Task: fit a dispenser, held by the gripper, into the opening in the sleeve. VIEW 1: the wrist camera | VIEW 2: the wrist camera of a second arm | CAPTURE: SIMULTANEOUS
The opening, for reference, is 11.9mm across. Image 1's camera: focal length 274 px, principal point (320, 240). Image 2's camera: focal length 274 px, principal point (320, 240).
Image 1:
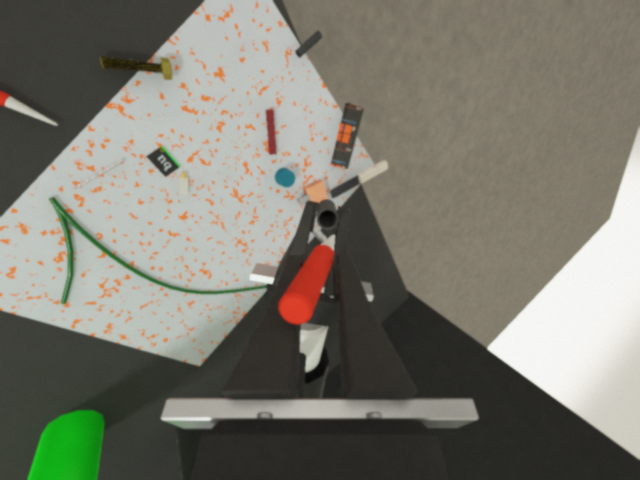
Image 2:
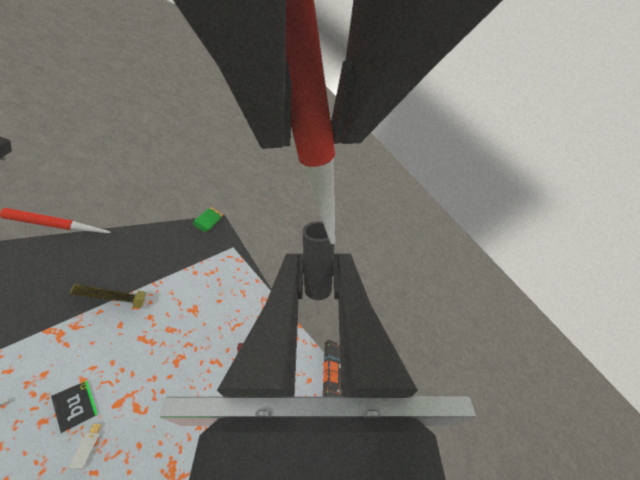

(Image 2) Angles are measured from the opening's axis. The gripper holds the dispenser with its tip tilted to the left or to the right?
The tip is tilted to the right.
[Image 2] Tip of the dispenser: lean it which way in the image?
Left
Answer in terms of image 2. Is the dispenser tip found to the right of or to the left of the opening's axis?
right
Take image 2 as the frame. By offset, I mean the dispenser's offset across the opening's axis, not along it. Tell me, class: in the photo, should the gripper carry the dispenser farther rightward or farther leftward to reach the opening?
It should carry it farther leftward.
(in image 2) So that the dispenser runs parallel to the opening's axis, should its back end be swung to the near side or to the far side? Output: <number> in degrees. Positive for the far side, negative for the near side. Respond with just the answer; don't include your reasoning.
2.3
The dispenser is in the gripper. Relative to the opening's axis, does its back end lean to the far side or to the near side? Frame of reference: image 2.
near side
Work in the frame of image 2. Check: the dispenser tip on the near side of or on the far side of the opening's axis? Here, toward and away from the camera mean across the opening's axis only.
near side
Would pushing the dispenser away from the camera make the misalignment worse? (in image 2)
No
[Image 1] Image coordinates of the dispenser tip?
(333, 236)
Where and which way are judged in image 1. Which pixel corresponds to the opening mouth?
(327, 218)
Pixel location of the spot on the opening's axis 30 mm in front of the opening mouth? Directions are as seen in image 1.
(328, 230)
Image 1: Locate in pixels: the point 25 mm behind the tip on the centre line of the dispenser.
(327, 247)
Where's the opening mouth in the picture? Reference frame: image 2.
(318, 230)
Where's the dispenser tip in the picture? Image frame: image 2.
(332, 242)
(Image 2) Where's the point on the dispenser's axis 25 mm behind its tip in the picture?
(323, 190)
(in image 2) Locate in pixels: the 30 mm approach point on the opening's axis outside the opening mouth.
(319, 167)
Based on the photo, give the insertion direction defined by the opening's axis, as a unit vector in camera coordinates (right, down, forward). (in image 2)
[-0.01, 0.78, 0.63]
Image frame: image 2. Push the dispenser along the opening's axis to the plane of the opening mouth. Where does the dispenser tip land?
(332, 246)
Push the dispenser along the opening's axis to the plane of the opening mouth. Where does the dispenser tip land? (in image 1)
(333, 235)
